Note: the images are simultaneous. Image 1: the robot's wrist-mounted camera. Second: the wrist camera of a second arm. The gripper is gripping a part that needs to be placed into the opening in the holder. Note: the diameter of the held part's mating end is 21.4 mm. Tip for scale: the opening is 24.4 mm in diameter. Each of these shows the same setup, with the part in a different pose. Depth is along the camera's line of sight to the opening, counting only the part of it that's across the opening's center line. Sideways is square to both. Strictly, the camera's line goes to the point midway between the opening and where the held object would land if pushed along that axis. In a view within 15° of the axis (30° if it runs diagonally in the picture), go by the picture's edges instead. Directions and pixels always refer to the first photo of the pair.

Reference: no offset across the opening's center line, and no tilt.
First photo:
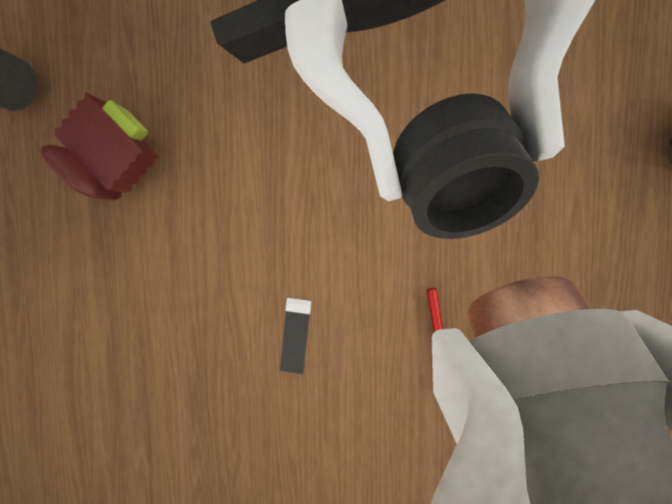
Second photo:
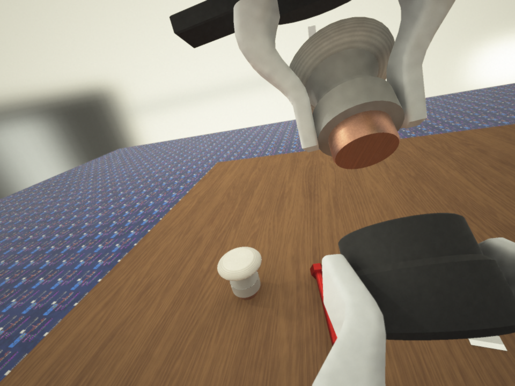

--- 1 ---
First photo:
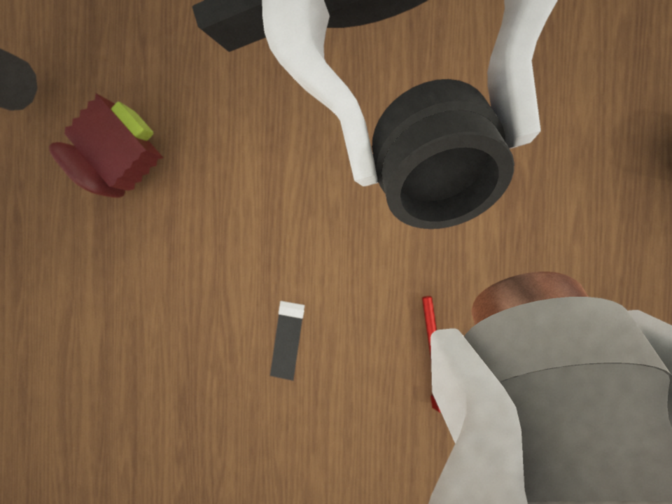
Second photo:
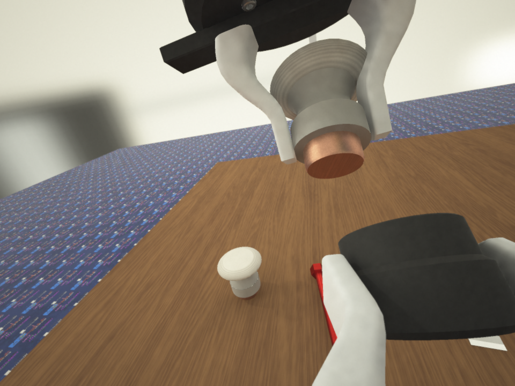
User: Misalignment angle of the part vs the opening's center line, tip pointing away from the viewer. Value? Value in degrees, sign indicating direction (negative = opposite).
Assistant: +5

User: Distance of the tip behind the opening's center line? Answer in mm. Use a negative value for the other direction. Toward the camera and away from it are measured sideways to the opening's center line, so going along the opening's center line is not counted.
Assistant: +11
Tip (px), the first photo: (522, 300)
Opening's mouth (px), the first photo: (448, 189)
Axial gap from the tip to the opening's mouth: 29 mm

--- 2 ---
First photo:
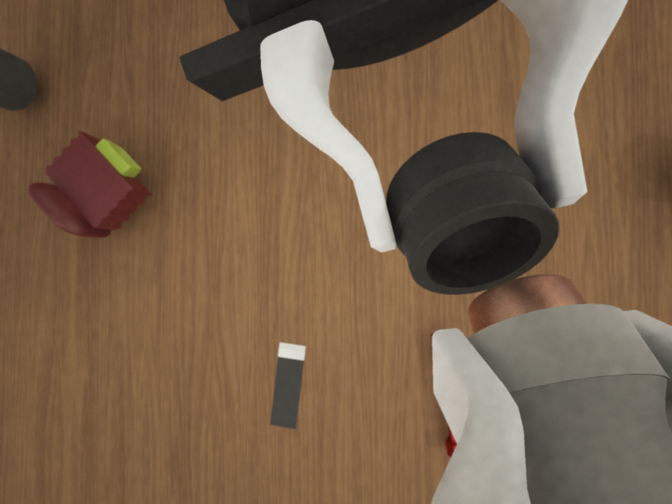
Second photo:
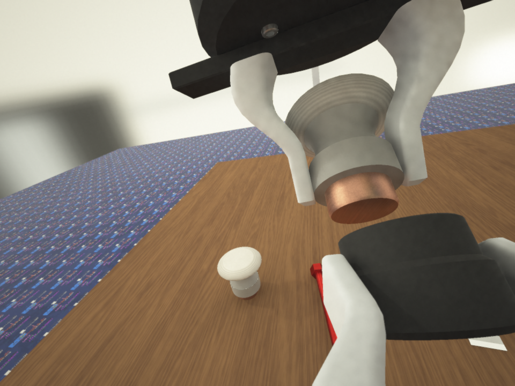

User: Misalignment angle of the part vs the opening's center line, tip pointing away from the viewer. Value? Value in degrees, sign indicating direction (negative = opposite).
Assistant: -2

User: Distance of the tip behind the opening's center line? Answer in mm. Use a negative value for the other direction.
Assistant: +7
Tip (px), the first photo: (517, 300)
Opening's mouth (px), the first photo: (481, 257)
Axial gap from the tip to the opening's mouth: 9 mm

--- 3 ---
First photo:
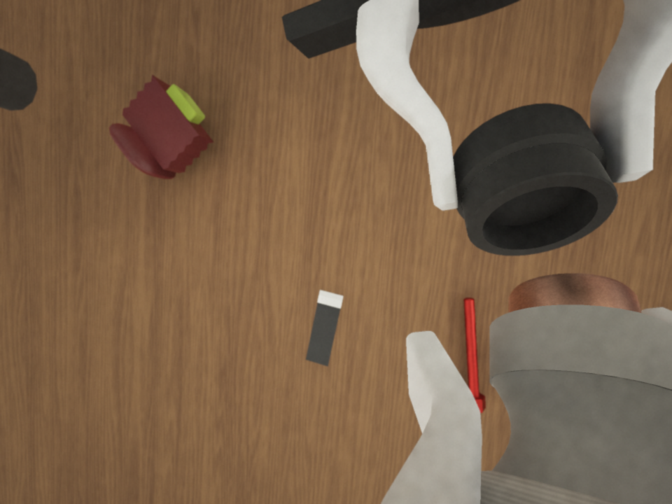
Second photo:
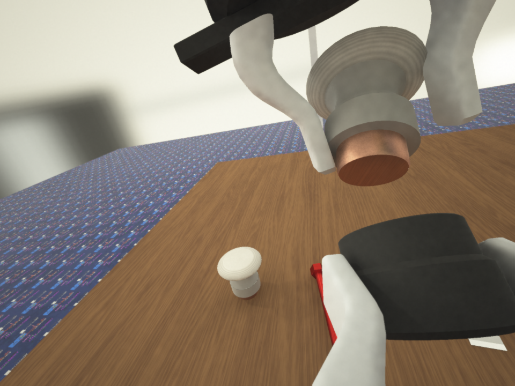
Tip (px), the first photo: (566, 297)
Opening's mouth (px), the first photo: (536, 222)
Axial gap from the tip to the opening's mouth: 20 mm

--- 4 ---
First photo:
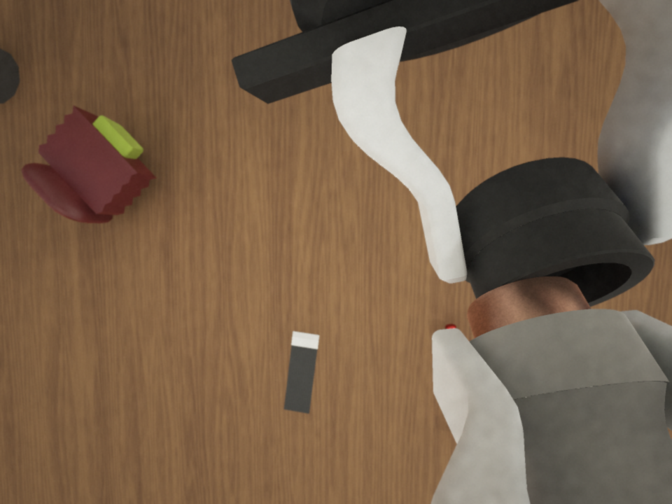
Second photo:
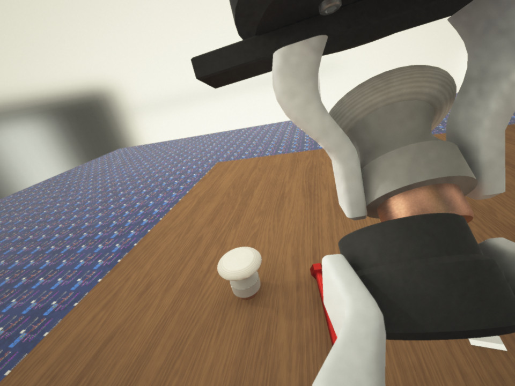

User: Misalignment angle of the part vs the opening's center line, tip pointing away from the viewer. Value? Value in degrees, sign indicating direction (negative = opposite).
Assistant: 0
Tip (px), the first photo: (517, 300)
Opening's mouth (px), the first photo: (560, 294)
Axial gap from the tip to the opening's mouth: 0 mm

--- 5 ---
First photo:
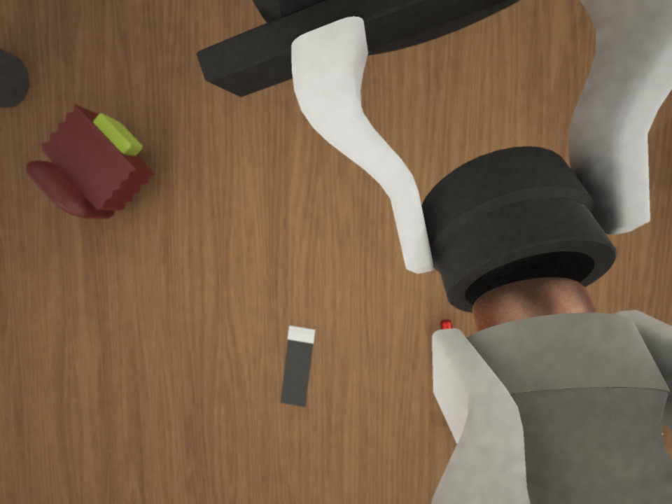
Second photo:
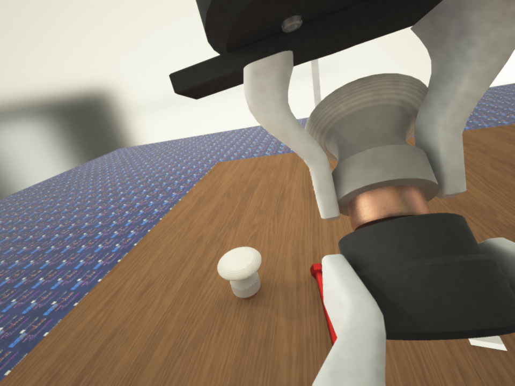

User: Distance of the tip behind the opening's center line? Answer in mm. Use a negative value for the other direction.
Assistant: +2
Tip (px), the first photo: (524, 300)
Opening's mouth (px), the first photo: (525, 284)
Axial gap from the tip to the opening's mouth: 3 mm
